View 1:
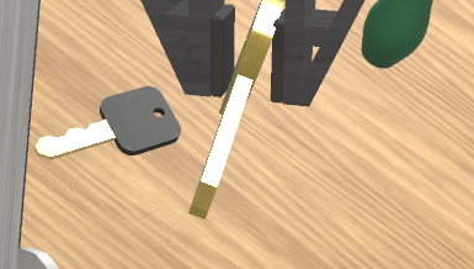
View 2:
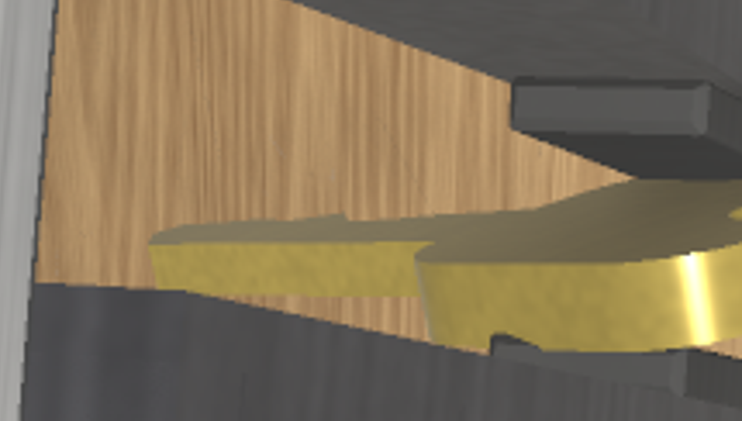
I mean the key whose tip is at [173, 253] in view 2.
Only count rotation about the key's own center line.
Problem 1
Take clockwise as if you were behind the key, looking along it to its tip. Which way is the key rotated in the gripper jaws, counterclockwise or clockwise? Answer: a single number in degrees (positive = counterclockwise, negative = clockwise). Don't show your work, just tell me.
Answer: +21.3

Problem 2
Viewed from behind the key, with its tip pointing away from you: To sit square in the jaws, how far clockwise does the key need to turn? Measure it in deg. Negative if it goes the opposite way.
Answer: +21.3

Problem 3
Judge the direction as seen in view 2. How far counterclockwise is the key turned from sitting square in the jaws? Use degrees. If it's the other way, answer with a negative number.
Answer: +21.3

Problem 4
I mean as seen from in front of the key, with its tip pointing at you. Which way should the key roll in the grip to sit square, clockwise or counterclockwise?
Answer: counterclockwise
